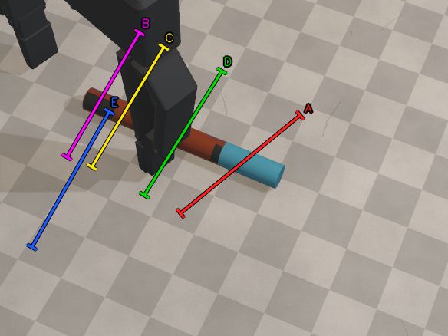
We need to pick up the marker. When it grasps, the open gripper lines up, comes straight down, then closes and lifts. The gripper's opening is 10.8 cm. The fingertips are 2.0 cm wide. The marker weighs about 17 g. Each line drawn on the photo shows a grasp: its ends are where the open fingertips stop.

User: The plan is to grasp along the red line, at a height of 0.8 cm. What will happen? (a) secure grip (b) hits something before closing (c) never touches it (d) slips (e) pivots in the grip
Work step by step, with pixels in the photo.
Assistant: Open fingertips: (180, 213) and (300, 115)
Way in: clear.
The fingers overlap it by 0.9 cm from their tips.
Width at the pads: 2.4 cm
Once gripped, the pads press on it head-on.
Weight: about 17 g
Center of mass: (182, 137), 4.3 cm horizontally from the middle of where it's gripped
The pads can hold that.
Answer: a
